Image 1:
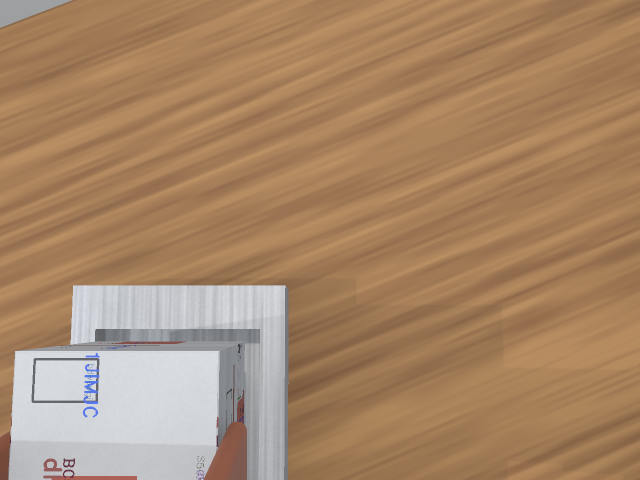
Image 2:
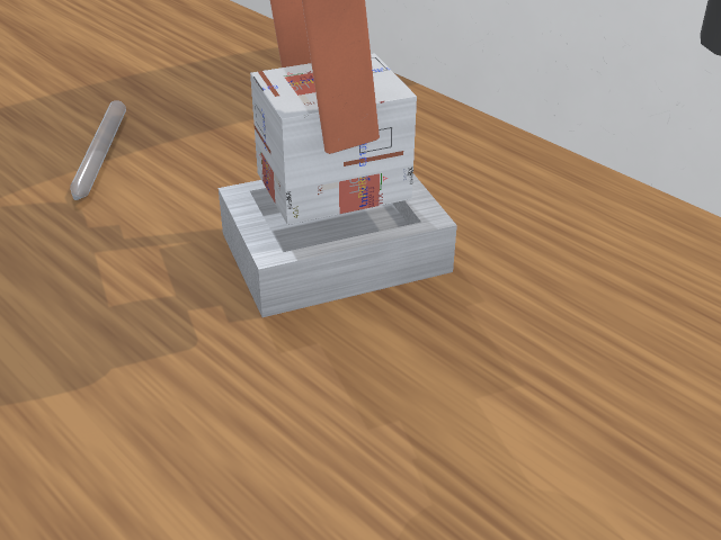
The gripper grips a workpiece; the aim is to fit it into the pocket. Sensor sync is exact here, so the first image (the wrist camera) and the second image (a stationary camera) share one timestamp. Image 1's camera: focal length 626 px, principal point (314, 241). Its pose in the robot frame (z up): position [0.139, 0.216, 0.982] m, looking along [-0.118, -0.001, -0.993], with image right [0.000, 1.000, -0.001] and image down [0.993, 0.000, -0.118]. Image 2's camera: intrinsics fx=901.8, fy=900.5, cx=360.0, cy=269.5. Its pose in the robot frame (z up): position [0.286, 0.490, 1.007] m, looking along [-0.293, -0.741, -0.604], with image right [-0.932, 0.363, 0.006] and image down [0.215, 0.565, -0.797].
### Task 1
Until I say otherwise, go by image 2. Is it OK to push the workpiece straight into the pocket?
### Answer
Yes. It's lined up and straight, so guide it straight in.

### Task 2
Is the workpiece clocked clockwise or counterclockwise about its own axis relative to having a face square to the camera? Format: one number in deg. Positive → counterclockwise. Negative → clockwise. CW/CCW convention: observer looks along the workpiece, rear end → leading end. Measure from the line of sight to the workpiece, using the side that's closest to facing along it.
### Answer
+19.5
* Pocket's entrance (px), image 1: (175, 433)
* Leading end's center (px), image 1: (167, 440)
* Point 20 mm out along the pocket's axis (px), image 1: (158, 447)
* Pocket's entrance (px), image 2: (333, 206)
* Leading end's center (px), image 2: (333, 186)
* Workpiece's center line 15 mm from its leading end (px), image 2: (332, 156)
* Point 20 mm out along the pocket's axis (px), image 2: (332, 167)
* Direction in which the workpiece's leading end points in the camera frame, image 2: [-0.01, 0.80, 0.60]
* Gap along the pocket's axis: 10.3 mm
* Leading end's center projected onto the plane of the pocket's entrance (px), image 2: (333, 206)
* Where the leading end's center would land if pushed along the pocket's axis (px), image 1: (175, 433)
